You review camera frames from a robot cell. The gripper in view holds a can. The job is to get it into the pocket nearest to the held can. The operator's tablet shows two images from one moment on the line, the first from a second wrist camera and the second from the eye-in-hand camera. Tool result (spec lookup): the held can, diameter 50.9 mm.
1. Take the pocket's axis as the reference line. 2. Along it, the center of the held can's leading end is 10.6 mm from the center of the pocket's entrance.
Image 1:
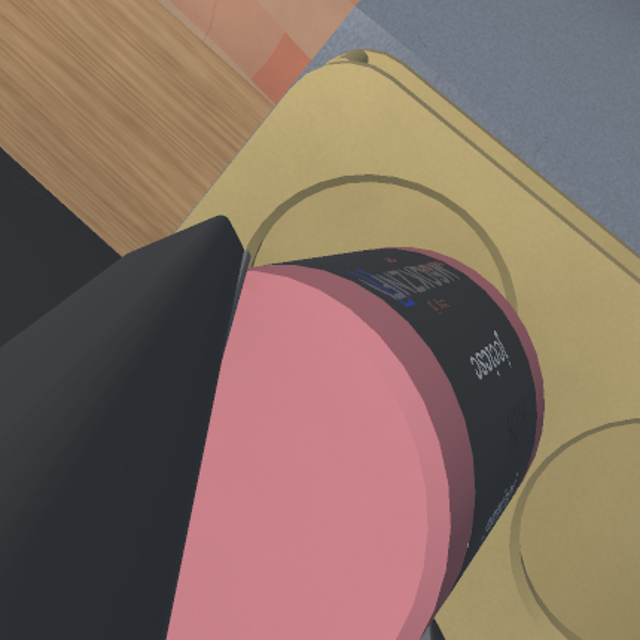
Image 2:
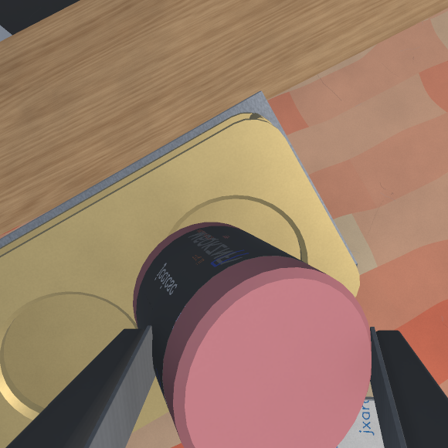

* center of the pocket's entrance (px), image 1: (371, 314)
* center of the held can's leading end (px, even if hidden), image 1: (407, 384)
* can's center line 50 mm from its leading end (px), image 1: (297, 453)
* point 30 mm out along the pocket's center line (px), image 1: (350, 382)
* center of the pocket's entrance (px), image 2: (235, 267)
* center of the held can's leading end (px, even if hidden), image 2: (205, 291)
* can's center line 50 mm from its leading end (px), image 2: (257, 348)
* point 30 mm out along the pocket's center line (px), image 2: (238, 305)
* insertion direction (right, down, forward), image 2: [-0.11, -0.16, 0.98]
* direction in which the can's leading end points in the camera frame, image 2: [-0.41, -0.03, 0.91]
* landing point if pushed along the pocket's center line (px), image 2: (205, 278)
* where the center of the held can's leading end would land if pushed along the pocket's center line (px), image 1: (412, 360)
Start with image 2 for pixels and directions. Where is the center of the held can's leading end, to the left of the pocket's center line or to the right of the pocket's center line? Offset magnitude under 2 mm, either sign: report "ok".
left
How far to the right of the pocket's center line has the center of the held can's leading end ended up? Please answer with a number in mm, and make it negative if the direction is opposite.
-11
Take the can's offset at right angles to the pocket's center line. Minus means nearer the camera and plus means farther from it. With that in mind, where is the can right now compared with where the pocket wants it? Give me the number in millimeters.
+4 mm
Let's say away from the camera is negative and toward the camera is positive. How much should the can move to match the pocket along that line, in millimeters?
+4 mm
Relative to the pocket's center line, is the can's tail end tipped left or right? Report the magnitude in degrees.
right, 17°
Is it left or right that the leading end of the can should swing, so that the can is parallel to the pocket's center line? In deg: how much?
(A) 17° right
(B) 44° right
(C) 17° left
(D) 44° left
A
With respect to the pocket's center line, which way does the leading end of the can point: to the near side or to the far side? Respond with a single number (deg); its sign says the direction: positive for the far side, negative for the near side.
7
